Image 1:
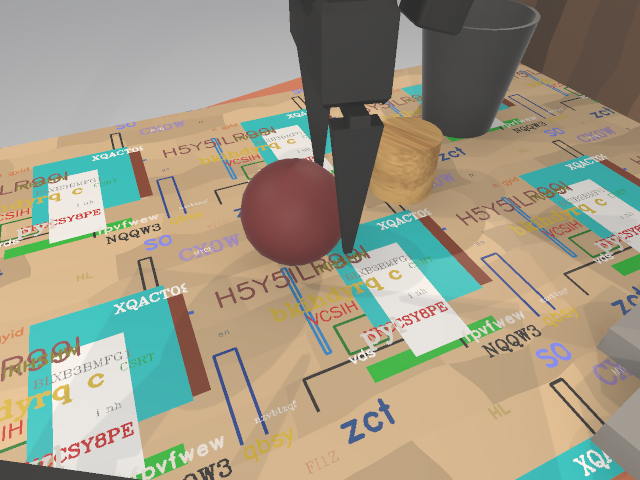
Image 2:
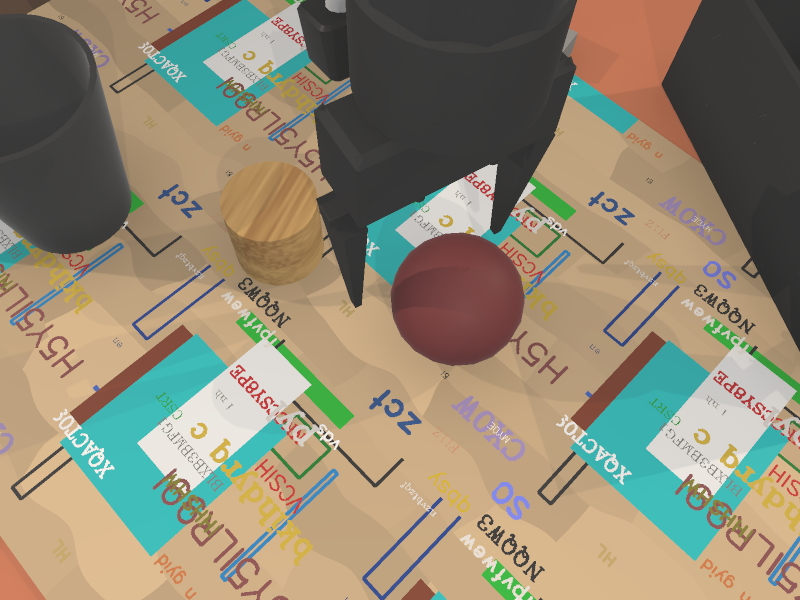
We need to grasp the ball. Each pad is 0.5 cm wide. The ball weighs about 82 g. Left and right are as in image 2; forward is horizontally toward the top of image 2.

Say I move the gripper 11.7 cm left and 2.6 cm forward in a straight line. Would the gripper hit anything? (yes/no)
yes
